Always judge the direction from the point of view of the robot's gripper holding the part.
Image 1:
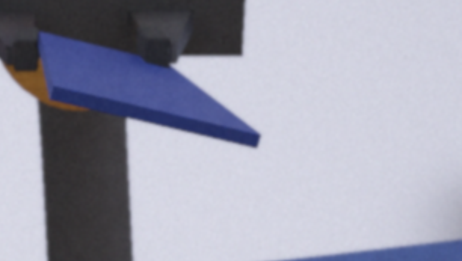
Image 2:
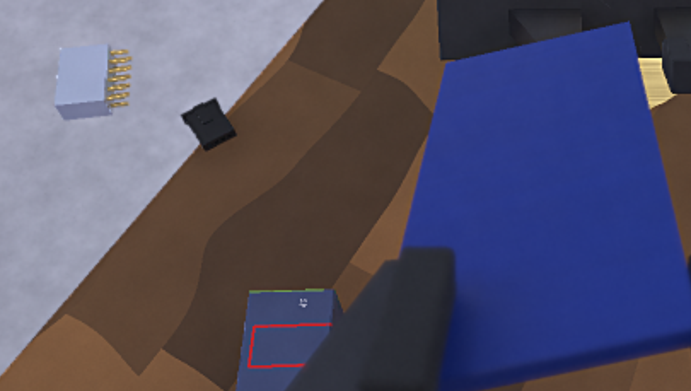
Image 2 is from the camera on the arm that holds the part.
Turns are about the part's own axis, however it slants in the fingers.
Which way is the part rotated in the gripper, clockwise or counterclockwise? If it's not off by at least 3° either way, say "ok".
Counterclockwise
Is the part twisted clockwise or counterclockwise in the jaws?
Counterclockwise
